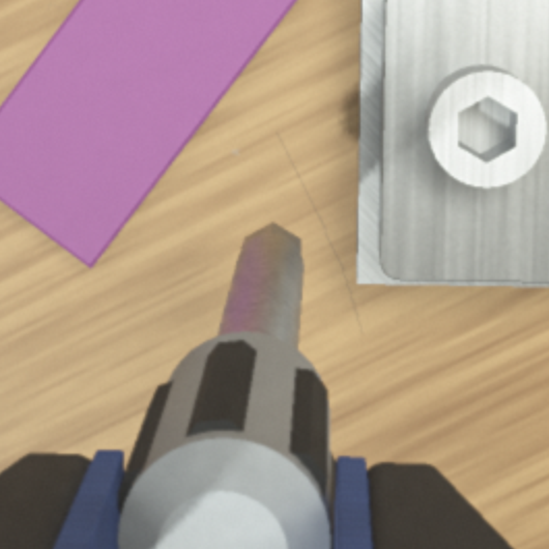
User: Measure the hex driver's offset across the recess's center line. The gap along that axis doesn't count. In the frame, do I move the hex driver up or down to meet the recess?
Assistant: up
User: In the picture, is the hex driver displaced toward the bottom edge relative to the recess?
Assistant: Yes
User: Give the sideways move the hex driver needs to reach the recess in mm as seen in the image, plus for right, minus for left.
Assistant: +28 mm
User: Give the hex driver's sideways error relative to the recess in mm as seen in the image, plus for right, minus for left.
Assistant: -28 mm
